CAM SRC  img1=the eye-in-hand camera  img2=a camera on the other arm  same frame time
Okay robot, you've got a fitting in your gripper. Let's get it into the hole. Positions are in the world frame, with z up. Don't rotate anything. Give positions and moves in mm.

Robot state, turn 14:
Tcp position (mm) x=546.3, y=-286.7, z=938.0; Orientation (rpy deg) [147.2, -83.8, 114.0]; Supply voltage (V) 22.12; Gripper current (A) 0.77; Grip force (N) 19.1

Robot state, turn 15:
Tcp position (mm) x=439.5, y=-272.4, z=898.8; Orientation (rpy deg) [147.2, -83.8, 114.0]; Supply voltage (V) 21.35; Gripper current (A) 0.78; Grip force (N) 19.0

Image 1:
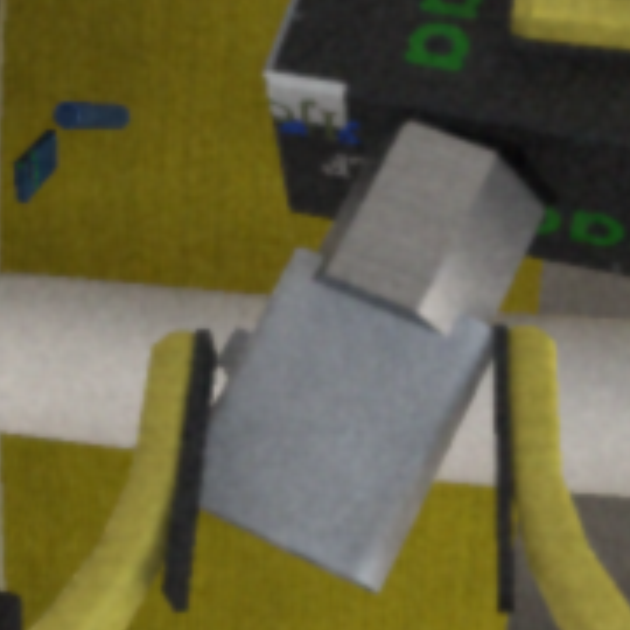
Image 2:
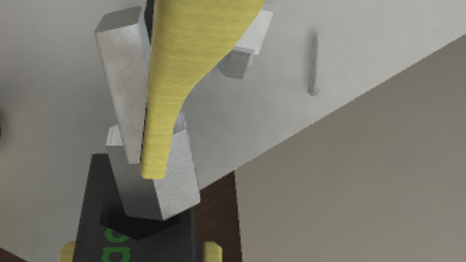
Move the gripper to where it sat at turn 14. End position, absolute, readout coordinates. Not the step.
x=546.3, y=-286.7, z=938.0
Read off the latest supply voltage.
21.35 V
